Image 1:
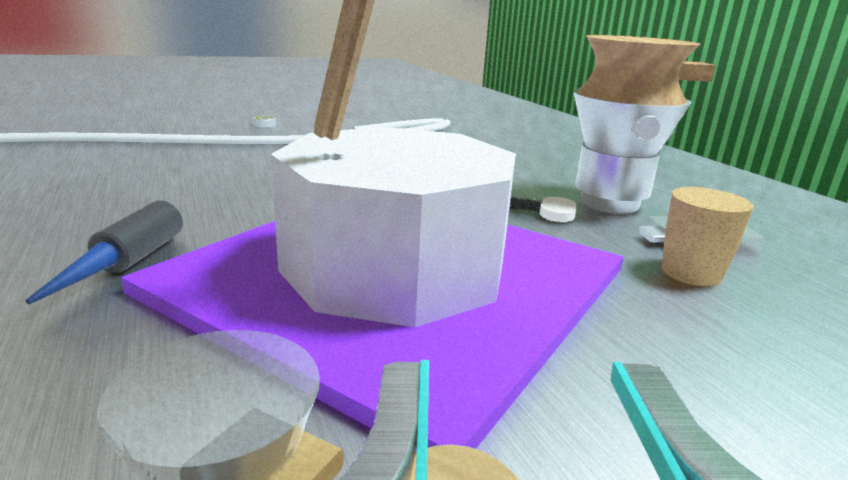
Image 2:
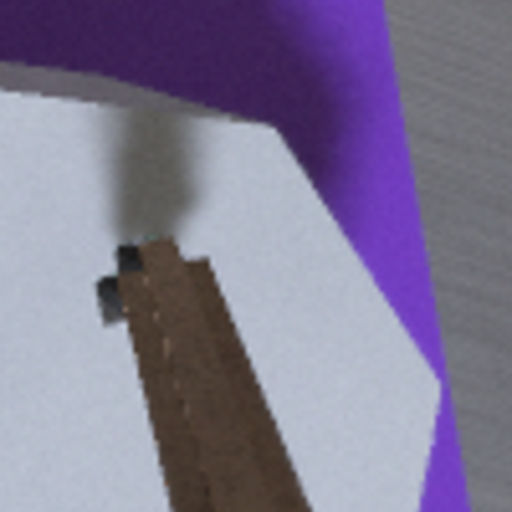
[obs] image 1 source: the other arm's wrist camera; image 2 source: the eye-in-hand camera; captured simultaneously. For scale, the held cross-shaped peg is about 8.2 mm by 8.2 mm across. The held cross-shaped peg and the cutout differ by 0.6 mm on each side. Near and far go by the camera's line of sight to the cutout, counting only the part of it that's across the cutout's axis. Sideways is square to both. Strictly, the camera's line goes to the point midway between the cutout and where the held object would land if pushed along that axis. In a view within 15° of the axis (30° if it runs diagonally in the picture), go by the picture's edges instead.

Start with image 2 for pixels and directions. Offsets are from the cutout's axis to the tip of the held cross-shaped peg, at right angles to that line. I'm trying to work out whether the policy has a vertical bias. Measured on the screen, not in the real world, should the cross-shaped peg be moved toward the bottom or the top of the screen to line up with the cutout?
Bottom
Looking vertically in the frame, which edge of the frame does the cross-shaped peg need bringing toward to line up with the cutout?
The bottom edge
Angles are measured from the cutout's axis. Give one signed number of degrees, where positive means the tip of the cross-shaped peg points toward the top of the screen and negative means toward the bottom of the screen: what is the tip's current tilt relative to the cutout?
13
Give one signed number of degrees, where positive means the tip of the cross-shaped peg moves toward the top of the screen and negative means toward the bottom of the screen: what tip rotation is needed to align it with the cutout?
-13
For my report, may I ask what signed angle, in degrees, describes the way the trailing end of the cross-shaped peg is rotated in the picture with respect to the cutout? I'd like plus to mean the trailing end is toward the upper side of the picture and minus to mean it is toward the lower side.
-13°
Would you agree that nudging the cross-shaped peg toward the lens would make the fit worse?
Yes
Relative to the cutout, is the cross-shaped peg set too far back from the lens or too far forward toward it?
Too far forward toward the lens, 3 mm.
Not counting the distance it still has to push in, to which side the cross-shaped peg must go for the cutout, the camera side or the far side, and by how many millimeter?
To the far side, 3 mm.
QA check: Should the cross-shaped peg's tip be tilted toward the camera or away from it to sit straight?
The tip should be tilted 13° toward the camera.
